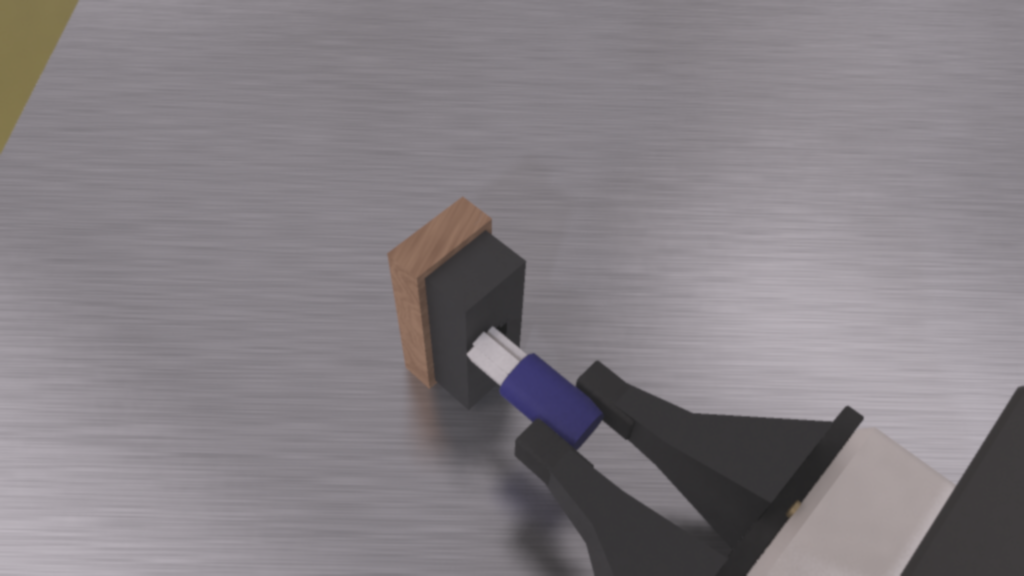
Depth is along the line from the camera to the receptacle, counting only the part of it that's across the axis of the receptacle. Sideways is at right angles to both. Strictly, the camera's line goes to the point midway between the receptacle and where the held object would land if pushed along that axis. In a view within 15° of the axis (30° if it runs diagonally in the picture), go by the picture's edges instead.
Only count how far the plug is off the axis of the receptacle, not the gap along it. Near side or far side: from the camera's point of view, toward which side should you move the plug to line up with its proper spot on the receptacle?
Far side
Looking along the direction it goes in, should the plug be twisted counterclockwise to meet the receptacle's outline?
No.
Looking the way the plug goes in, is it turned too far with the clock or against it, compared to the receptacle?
Against it
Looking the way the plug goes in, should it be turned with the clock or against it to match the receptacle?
With it
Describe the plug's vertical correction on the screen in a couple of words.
Move it up
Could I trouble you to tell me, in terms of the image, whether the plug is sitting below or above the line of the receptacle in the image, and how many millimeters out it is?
Below, 3.5 mm
